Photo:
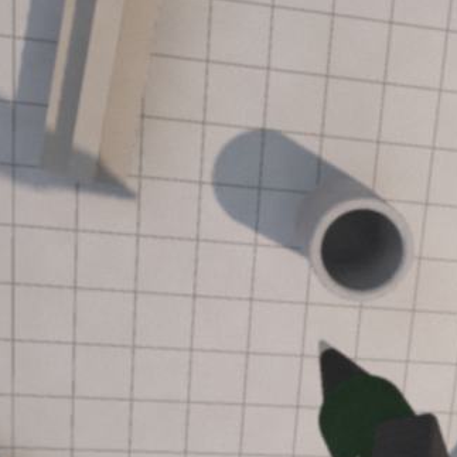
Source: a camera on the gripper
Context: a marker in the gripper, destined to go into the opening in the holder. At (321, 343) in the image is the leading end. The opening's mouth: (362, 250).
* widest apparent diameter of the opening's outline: 84 px
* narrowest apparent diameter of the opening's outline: 81 px
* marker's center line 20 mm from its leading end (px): (345, 384)
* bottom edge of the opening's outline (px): (363, 291)
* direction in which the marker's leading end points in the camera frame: [-0.29, -0.37, 0.88]
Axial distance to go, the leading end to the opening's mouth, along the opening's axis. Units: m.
Hard to tell when looking along the axis: roughly 0.0220 to 0.0440 m. A side view would settle it.
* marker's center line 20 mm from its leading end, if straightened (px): (336, 377)
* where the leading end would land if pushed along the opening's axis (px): (307, 309)
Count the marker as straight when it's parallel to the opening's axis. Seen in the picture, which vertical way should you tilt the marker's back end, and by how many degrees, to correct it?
Up, 4.3°
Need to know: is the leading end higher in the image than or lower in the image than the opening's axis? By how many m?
0.0117 m lower
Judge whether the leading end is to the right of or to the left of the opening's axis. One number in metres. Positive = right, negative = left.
-0.0119
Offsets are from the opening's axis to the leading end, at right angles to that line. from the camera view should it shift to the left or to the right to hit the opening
to the right
